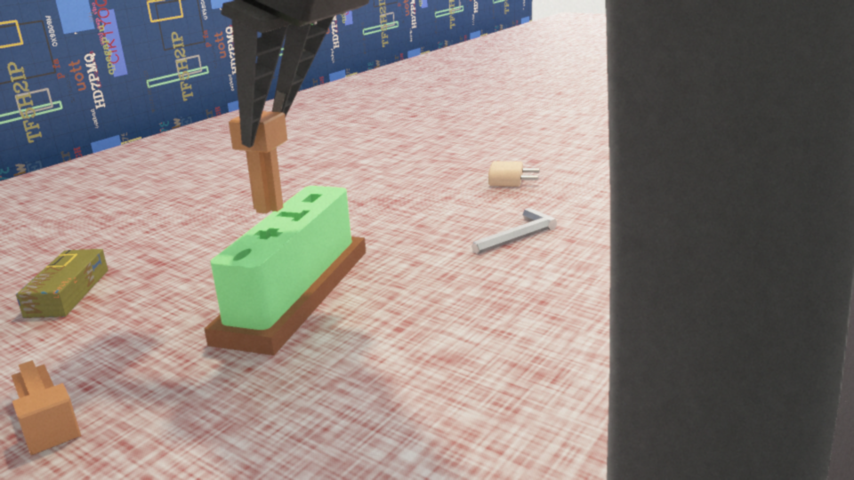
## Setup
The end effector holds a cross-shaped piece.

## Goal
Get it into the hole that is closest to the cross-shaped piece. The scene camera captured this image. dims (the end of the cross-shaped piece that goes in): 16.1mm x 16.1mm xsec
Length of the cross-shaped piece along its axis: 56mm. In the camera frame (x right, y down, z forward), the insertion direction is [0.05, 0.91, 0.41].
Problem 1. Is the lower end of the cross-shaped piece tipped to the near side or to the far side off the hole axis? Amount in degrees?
Far side, 0.9°
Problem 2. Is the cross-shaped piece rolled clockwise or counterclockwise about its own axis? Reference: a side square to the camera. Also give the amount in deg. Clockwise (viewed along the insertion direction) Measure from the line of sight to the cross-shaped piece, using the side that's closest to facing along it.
Clockwise, 33.1°
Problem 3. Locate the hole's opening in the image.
(268, 233)
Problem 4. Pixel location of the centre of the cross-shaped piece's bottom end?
(268, 208)
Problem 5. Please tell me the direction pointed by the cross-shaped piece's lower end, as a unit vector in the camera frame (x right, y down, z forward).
[0.03, 0.91, 0.42]
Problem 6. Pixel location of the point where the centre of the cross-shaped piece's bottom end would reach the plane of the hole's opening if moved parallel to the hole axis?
(272, 233)
